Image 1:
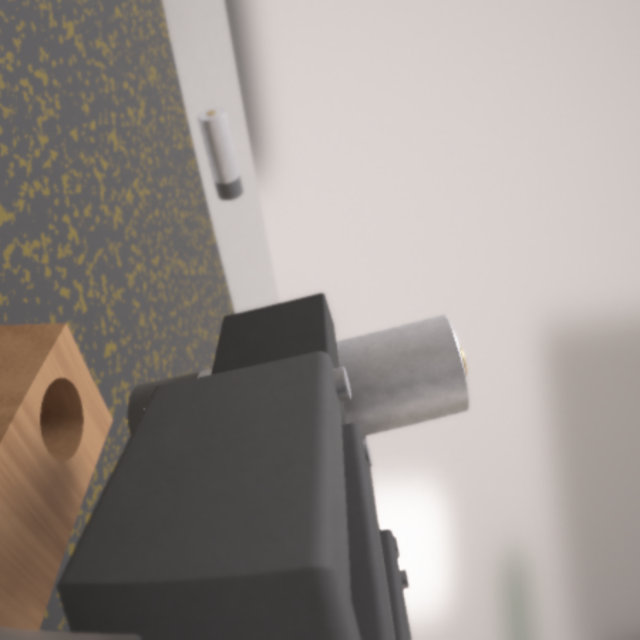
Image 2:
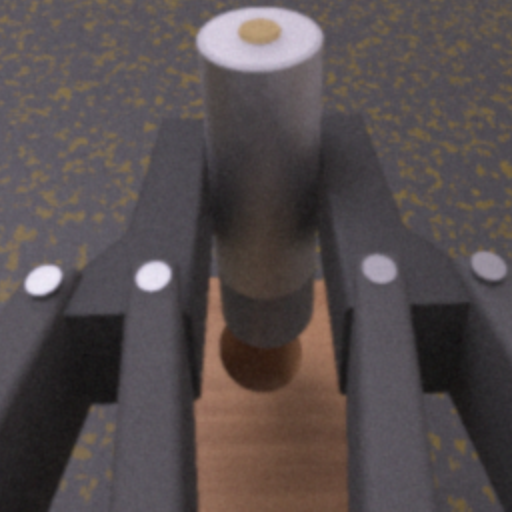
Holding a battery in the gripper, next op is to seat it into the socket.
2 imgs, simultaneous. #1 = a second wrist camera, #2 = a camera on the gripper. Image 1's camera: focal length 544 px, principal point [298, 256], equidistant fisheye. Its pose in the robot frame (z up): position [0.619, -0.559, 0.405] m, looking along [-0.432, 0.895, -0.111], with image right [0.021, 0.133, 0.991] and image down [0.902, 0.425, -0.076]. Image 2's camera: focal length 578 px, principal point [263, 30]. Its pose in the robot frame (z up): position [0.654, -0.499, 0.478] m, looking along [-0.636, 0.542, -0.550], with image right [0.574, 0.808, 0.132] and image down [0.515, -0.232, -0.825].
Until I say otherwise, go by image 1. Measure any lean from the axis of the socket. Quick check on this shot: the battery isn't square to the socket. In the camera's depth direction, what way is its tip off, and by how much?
Away from the camera, 3°
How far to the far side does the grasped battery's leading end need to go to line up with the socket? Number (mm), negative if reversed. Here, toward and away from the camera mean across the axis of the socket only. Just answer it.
4
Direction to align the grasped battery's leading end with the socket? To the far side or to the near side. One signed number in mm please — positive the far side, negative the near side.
4
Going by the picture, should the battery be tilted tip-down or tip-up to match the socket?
tip-up
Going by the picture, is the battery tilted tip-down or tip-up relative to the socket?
tip-down
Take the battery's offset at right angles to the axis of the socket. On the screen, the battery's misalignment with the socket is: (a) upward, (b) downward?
(b) downward
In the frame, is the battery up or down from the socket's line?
It's down from the line in the frame.
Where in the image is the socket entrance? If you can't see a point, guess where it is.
[63, 419]
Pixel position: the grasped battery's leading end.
[148, 428]
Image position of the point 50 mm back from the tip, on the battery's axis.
[364, 385]
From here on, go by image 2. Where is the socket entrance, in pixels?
[260, 347]
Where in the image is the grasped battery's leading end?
[267, 303]
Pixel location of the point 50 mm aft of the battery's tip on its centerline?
[262, 129]
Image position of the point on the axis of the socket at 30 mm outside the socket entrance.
[277, 278]
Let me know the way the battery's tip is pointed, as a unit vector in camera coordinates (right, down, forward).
[0.02, 0.87, 0.49]
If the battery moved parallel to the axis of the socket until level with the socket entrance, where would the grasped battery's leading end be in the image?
[253, 361]
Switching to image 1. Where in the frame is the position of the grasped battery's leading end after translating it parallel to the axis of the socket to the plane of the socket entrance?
[55, 424]
